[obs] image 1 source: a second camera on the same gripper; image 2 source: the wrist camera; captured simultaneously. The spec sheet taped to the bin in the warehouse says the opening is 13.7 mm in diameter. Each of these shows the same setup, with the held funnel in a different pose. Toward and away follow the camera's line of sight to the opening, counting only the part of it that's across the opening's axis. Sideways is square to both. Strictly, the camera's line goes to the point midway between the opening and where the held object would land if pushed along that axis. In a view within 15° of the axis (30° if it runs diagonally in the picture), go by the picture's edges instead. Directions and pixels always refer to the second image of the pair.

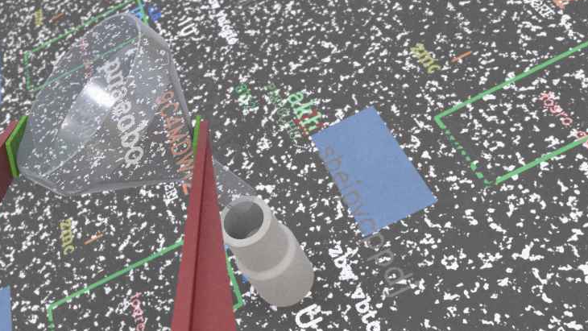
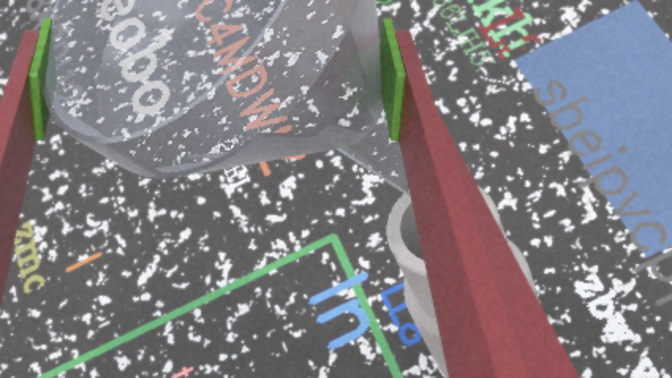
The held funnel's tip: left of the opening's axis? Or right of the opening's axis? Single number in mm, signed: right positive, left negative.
3.1
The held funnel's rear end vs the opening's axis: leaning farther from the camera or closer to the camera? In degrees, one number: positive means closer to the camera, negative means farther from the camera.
-7
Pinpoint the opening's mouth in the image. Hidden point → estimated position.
(441, 224)
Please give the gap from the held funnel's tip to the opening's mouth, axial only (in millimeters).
5.8 mm

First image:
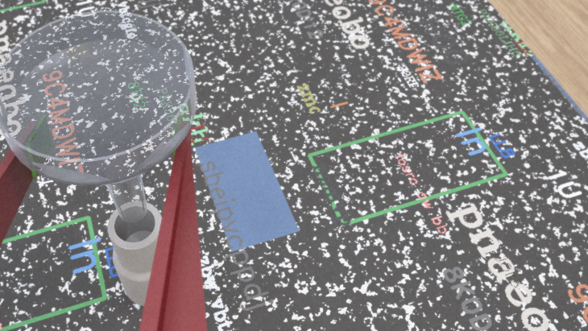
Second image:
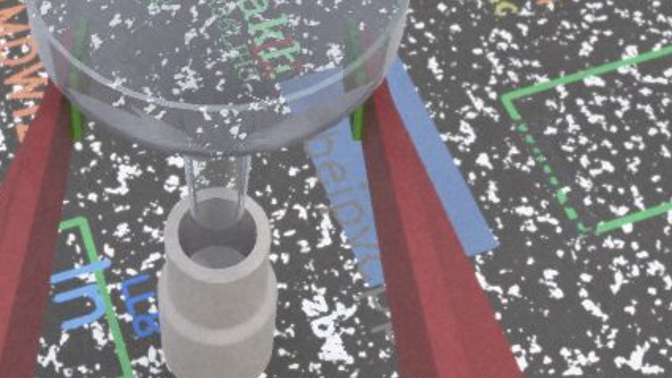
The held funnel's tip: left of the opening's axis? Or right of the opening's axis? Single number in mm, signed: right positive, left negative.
0.0
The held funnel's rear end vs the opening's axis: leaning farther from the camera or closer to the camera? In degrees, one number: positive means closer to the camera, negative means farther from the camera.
0
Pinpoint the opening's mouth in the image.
(217, 232)
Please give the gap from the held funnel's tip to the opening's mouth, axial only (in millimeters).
5.6 mm

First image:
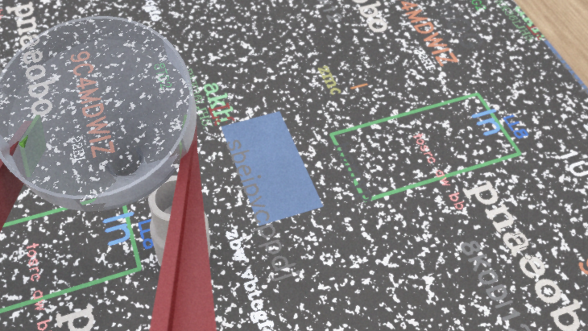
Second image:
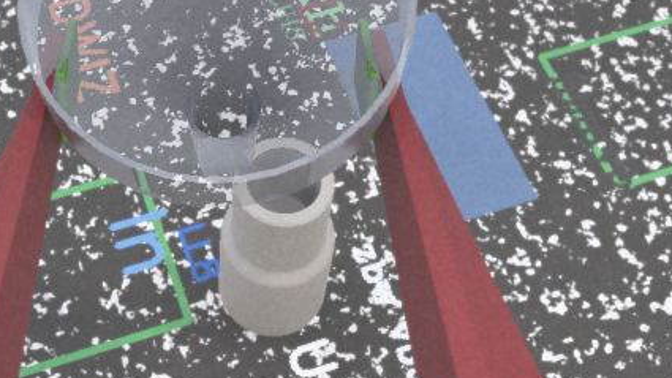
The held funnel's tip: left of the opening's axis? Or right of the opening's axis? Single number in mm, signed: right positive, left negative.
-10.5
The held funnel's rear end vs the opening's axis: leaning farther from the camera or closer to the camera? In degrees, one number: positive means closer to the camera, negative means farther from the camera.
12
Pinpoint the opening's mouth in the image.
(284, 180)
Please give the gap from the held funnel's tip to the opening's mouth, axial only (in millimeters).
9.9 mm

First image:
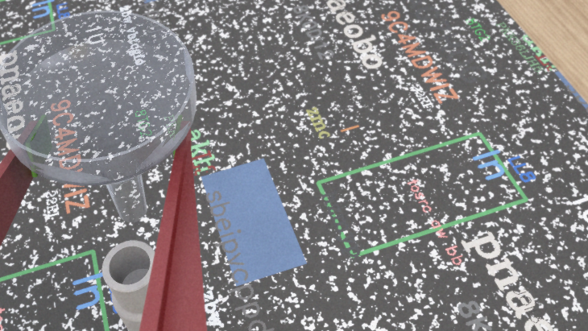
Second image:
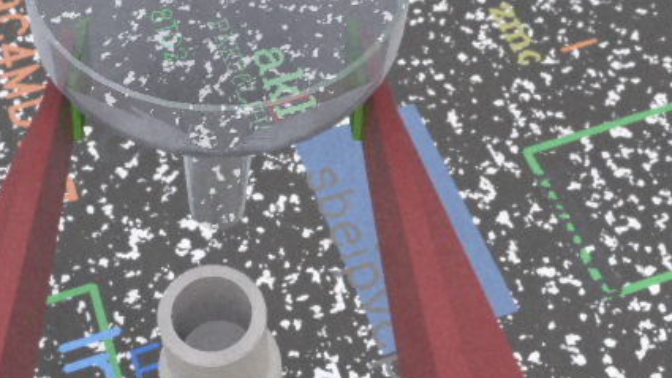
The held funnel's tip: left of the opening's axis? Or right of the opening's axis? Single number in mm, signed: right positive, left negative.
3.5
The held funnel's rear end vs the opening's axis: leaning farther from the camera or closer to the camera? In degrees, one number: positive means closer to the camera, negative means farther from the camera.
1
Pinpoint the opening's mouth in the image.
(211, 313)
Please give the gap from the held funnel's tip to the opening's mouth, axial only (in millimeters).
10.1 mm

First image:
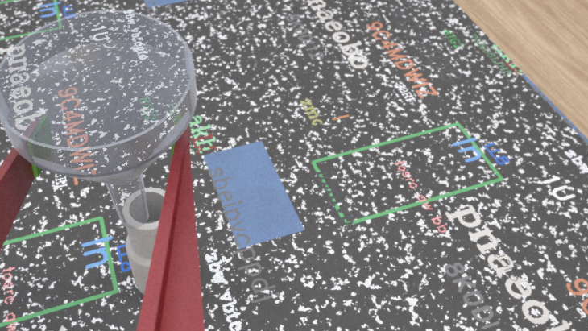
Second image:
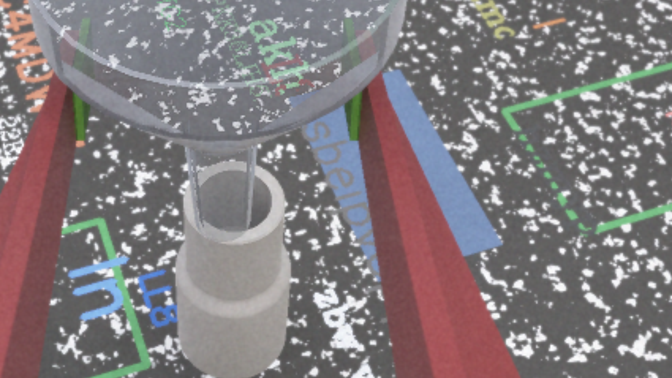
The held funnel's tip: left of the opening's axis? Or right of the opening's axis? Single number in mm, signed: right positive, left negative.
-2.0
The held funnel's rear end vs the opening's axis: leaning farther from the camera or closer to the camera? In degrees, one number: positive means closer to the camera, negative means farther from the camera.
2
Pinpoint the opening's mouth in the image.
(234, 200)
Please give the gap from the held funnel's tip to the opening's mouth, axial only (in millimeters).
10.7 mm

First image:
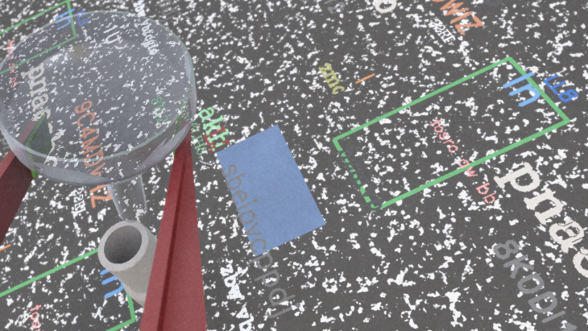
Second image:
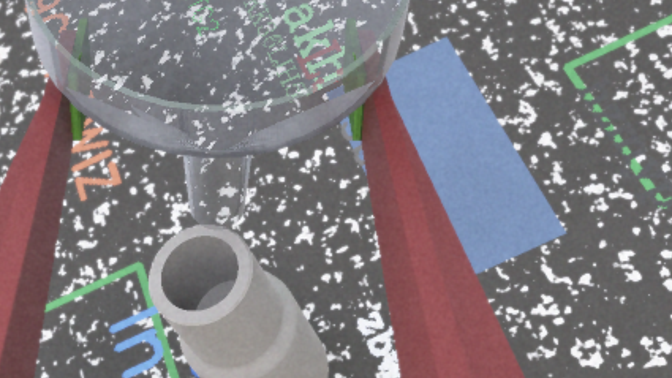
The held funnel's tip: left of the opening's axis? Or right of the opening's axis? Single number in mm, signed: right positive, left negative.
8.9
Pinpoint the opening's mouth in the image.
(199, 272)
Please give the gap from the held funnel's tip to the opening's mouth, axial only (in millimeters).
3.9 mm
